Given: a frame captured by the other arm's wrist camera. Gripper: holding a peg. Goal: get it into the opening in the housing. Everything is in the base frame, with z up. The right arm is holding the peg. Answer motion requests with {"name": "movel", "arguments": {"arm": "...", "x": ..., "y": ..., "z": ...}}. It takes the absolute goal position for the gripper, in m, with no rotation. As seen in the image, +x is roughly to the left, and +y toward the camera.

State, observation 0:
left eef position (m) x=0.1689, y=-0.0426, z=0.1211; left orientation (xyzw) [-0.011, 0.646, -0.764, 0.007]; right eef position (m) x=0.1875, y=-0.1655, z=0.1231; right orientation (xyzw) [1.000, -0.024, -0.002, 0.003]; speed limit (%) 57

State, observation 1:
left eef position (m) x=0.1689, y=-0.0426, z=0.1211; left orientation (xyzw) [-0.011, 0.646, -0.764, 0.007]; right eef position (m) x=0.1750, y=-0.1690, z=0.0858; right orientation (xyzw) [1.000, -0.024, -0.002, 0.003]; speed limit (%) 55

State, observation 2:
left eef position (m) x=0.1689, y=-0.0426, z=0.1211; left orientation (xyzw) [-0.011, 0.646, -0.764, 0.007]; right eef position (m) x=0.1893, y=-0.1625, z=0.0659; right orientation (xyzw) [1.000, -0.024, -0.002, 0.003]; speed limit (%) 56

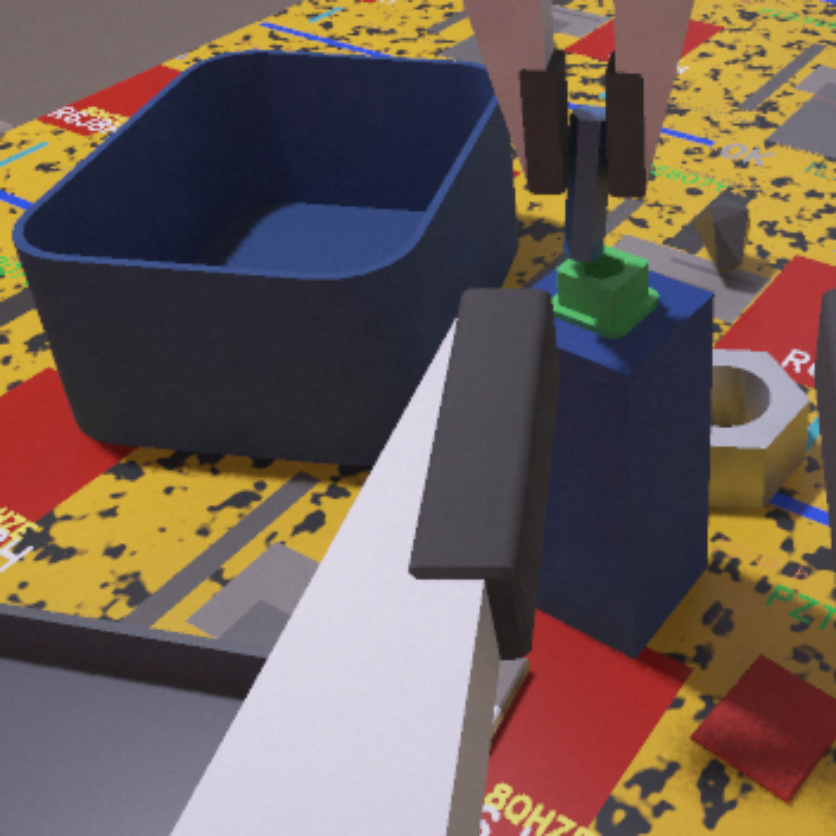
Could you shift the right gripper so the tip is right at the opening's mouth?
{"name": "movel", "arguments": {"arm": "right", "x": 0.1857, "y": -0.1626, "z": 0.0630}}
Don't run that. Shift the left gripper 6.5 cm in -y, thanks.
{"name": "movel", "arguments": {"arm": "left", "x": 0.1689, "y": -0.1076, "z": 0.1211}}
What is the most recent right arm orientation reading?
[1.000, -0.024, -0.002, 0.003]
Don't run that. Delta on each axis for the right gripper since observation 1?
x=0.0143, y=0.0065, z=-0.0199
